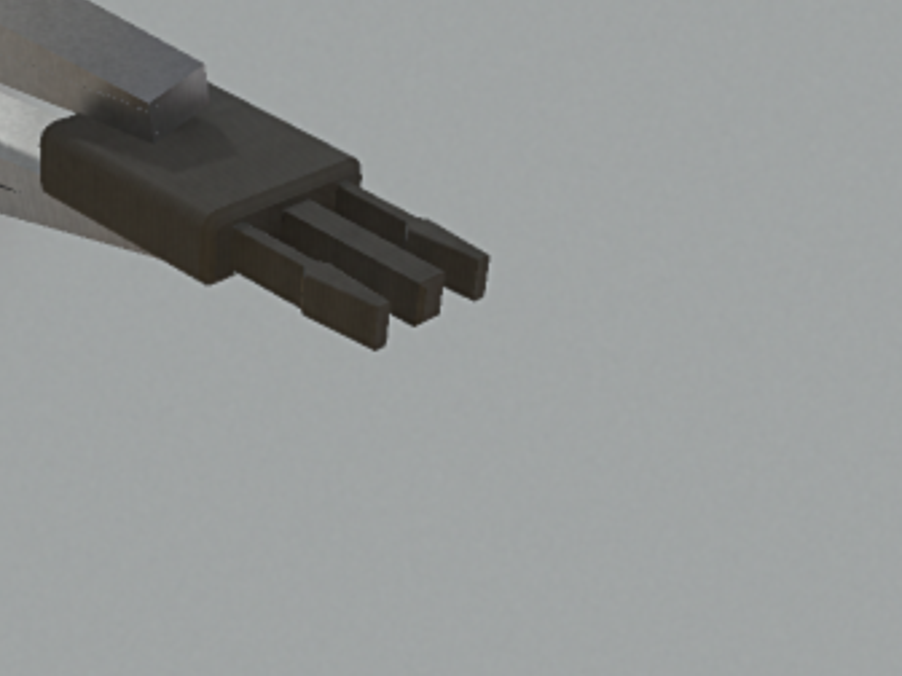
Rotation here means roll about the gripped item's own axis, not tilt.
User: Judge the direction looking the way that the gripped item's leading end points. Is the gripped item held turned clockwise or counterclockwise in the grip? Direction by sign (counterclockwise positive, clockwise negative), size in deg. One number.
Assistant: 10.1

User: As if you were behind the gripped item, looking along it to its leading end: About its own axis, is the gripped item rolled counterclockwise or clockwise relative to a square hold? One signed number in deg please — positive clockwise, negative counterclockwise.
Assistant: -10.1

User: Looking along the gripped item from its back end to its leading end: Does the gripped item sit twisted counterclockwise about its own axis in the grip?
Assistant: yes
